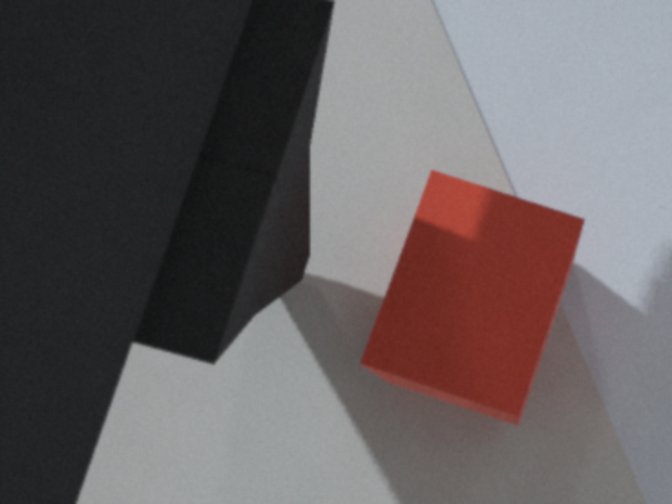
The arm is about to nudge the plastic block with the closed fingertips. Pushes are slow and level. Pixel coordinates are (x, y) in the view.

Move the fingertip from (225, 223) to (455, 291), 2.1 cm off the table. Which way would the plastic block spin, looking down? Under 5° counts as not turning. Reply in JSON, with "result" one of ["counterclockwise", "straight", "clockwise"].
{"result": "straight"}

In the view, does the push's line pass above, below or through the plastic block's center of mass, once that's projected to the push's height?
Through it

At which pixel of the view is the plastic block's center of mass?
(477, 306)
